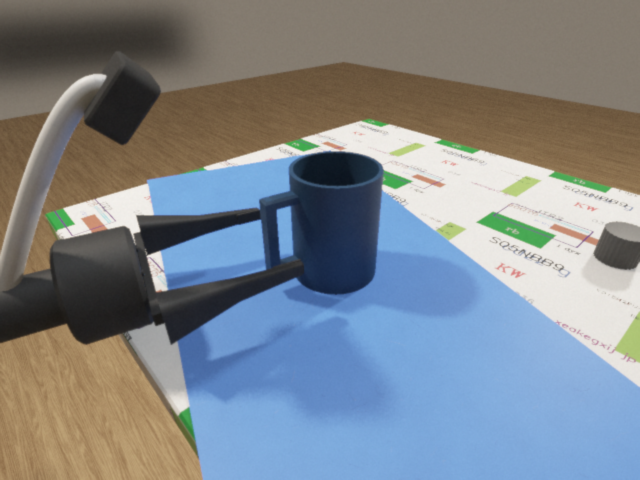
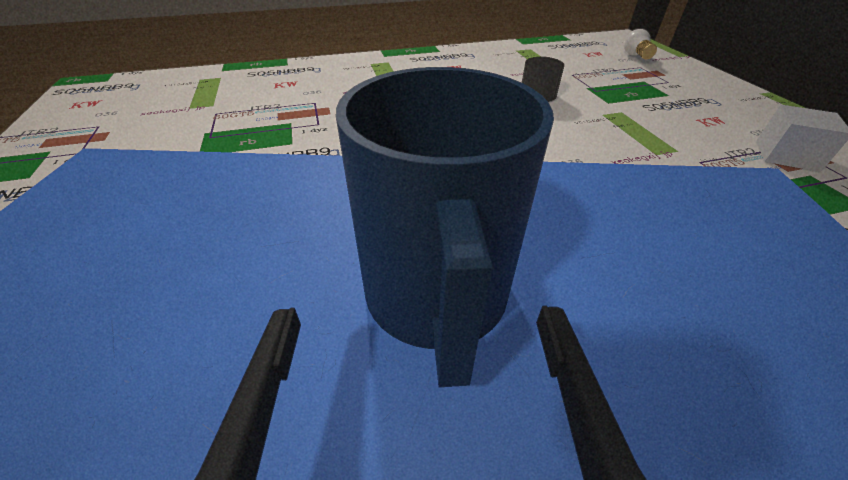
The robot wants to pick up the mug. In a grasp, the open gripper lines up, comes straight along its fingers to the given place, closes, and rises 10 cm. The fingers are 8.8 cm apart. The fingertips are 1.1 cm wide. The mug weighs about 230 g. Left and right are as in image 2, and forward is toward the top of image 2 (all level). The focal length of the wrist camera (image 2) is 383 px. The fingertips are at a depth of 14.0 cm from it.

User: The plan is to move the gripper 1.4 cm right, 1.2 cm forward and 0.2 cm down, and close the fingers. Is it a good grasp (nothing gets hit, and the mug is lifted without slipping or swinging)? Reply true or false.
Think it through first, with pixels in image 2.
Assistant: Open fingertips: [342, 294] and [566, 292]
Their height above the table: 4.1 cm
Way in: clear.
The fingers overlap it by 2.8 cm from their tips.
Width at the pads: 1.1 cm
Once gripped, the pads press on it head-on.
Weight: about 230 g
Center of mass: [440, 234]
The pads can hold that.
Answer: true

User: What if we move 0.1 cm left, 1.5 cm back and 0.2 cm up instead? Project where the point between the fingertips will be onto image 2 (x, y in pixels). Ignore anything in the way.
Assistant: [414, 348]

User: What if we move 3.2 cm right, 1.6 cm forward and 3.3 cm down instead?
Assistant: [489, 328]
